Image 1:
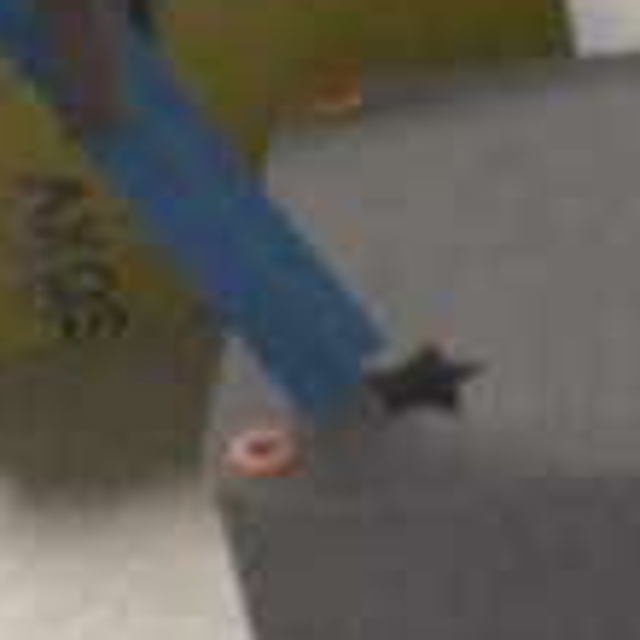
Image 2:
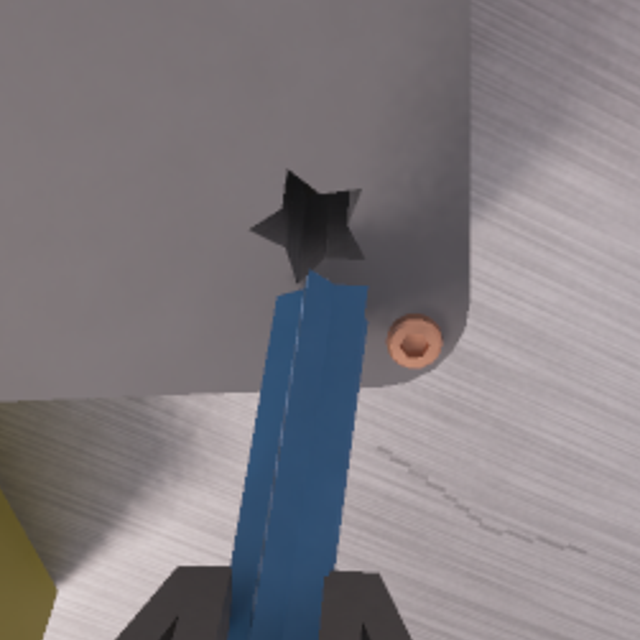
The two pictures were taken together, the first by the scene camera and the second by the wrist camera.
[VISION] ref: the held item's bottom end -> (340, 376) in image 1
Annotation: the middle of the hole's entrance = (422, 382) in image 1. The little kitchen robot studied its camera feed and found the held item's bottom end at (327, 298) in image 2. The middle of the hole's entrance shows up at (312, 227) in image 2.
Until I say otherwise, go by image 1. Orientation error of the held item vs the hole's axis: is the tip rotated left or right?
right

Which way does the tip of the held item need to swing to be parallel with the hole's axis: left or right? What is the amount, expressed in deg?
left, 24 deg

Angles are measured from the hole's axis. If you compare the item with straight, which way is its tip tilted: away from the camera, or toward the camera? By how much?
Toward the camera, 14 degrees

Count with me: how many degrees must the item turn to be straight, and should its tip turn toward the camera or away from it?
14 degrees, away from the camera.

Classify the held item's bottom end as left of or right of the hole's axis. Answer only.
left

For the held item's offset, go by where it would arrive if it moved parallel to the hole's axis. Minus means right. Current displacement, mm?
6.4 mm
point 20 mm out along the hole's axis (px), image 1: (378, 184)
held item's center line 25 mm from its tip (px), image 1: (153, 146)
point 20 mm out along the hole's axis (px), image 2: (301, 326)
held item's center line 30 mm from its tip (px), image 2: (283, 586)
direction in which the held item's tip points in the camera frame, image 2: [0.11, -0.89, 0.44]
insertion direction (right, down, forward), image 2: [0.02, -0.59, 0.80]
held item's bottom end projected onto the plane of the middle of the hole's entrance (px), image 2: (328, 288)
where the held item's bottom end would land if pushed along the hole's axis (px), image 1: (345, 397)

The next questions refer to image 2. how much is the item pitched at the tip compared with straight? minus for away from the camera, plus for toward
+28°

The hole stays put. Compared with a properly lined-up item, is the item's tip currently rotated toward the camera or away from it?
The tip is rotated 28° toward the camera.
